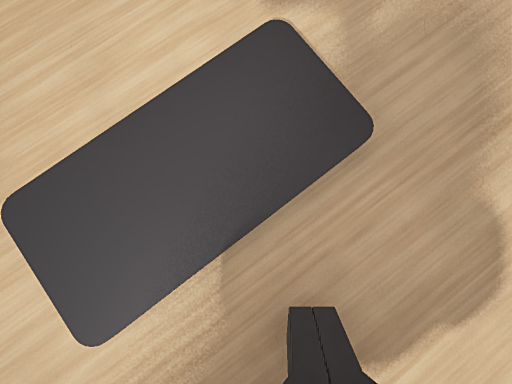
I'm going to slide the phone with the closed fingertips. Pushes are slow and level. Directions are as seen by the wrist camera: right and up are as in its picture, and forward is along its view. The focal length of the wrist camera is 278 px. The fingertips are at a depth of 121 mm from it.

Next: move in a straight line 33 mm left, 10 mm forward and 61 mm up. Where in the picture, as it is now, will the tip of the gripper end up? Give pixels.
(236, 183)

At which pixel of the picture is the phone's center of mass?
(195, 169)

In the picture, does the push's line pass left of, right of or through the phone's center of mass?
Right of it

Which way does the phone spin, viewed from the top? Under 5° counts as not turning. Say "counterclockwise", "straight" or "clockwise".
counterclockwise
